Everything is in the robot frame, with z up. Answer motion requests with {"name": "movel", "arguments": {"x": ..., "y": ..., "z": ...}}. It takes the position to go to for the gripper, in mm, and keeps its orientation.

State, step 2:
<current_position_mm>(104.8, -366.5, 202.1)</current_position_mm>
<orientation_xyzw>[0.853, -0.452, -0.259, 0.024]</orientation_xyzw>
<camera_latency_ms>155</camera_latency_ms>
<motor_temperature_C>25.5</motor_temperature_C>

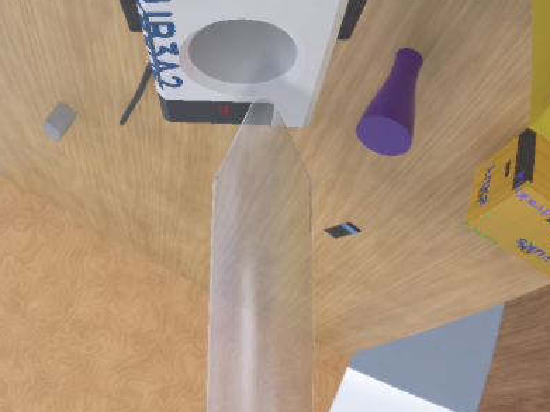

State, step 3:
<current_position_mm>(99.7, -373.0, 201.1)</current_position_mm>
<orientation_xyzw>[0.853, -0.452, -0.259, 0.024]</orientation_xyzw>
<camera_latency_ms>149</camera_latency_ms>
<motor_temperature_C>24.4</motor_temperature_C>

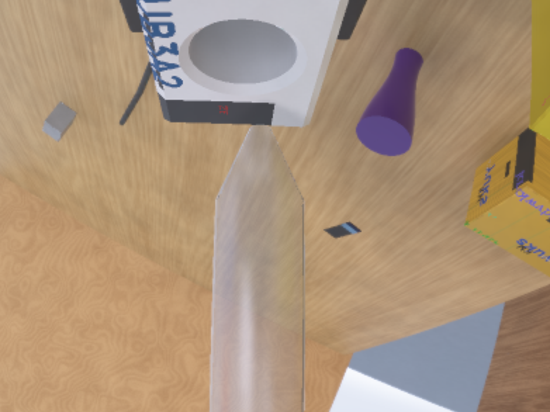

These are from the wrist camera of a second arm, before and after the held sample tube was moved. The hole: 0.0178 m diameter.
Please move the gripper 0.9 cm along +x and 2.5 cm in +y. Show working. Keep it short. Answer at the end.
Now at (99.7, -373.0, 201.1)
Move by (9.0, 25.0, 0.0)
x: 99.7 + 9.0 = 108.7
y: -373.0 + 25.0 = -348.0
z: 201.1 + 0.0 = 201.1
Final answer: {"name": "movel", "arguments": {"x": 108.7, "y": -348.0, "z": 201.1}}

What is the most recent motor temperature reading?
24.4 C

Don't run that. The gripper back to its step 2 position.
{"name": "movel", "arguments": {"x": 104.8, "y": -366.5, "z": 202.1}}
